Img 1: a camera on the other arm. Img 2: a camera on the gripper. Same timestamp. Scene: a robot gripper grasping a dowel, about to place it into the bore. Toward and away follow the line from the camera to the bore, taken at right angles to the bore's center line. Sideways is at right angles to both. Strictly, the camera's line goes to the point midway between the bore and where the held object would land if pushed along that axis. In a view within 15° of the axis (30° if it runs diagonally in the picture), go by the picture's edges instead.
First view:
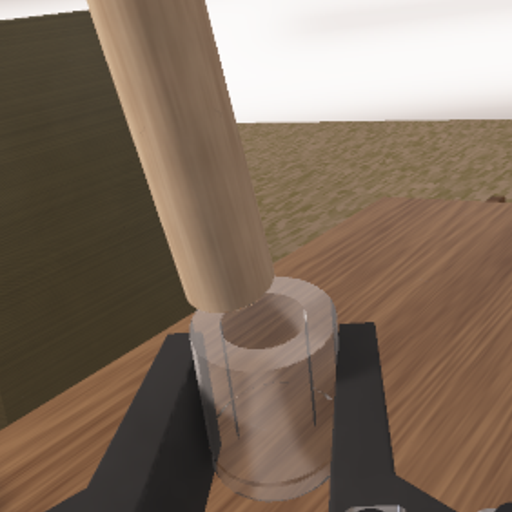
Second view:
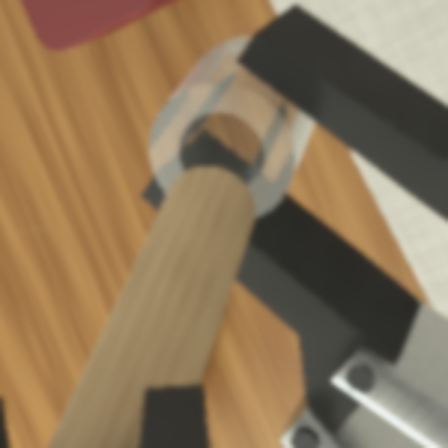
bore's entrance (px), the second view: [221, 154]
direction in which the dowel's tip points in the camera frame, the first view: [0.15, 0.85, 0.50]
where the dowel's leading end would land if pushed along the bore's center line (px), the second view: [224, 181]
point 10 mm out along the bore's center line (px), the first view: [256, 264]
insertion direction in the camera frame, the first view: [0.05, 0.90, 0.44]
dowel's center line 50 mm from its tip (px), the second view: [118, 436]
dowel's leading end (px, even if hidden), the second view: [212, 203]
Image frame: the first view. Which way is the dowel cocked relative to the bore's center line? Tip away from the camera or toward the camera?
away
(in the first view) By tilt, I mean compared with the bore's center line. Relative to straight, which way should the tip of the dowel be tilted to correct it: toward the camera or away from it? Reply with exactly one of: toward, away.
toward
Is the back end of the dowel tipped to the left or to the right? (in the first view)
left
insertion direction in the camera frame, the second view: [0.22, -0.27, 0.94]
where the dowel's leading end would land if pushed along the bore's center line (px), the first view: [238, 332]
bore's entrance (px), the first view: [263, 319]
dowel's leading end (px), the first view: [231, 285]
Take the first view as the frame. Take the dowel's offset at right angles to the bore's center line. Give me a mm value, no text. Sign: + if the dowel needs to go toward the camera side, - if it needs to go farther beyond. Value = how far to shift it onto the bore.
-2.0
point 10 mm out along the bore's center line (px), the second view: [206, 178]
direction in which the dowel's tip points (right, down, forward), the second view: [0.21, -0.39, 0.90]
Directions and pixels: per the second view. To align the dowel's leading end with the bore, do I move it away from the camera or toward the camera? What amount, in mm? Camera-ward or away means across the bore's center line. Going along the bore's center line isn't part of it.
toward, 3.6 mm
